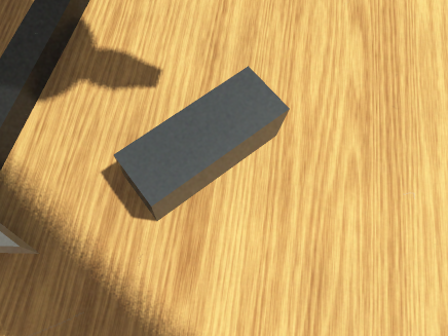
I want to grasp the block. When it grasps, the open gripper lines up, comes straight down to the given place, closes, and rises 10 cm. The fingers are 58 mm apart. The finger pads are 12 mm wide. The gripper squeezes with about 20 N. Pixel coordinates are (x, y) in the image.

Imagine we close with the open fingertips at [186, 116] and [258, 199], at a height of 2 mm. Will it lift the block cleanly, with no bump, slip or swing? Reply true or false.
true
